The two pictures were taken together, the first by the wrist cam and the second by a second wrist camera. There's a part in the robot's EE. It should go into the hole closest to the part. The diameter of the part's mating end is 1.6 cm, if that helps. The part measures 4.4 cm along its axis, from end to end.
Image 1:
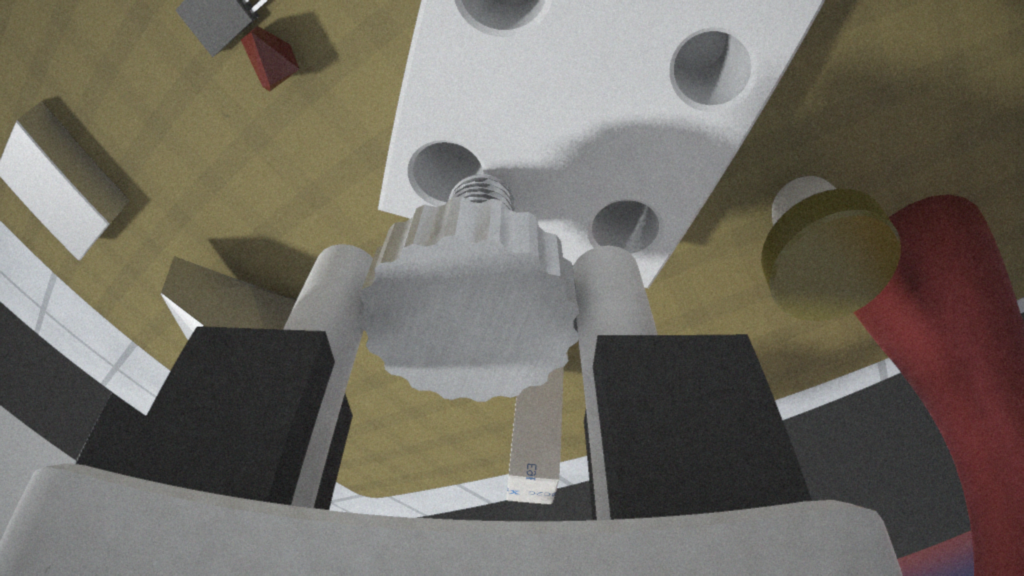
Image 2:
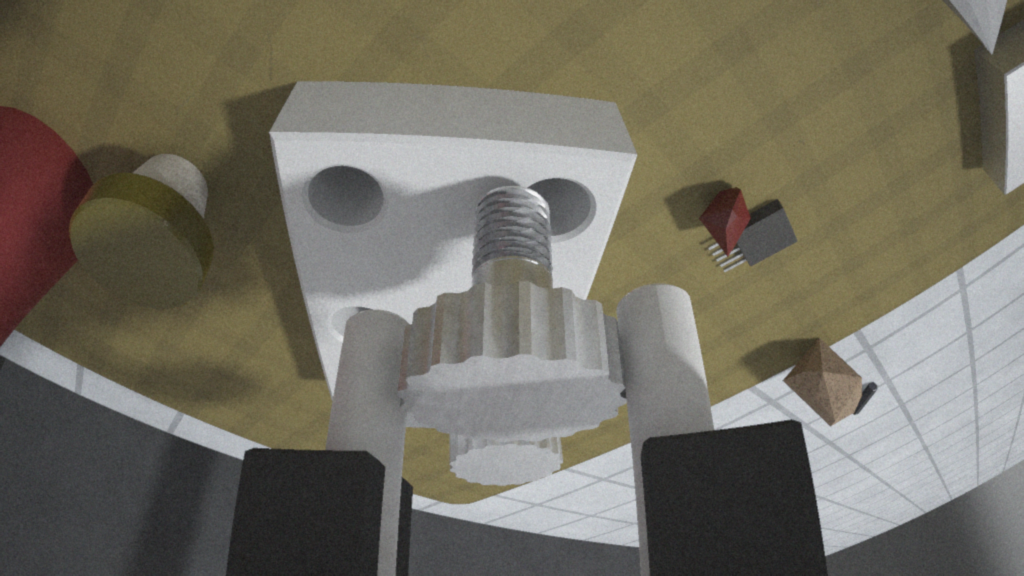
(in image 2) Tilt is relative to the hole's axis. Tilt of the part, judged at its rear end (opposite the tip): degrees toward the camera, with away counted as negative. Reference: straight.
-6°
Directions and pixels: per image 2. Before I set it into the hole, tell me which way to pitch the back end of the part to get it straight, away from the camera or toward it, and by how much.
Toward the camera by 6°
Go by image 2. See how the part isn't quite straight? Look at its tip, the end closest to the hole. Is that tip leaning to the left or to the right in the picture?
Right
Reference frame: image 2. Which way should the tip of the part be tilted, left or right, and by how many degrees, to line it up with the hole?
Left, 4 degrees
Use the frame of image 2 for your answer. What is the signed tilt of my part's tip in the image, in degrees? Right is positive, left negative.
4°
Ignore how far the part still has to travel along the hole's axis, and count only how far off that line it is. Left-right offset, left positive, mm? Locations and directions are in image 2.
9 mm
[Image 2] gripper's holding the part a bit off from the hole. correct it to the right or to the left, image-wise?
to the right
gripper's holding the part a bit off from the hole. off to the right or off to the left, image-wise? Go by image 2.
to the left
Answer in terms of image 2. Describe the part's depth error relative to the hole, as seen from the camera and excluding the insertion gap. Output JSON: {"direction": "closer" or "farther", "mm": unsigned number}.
{"direction": "closer", "mm": 5}
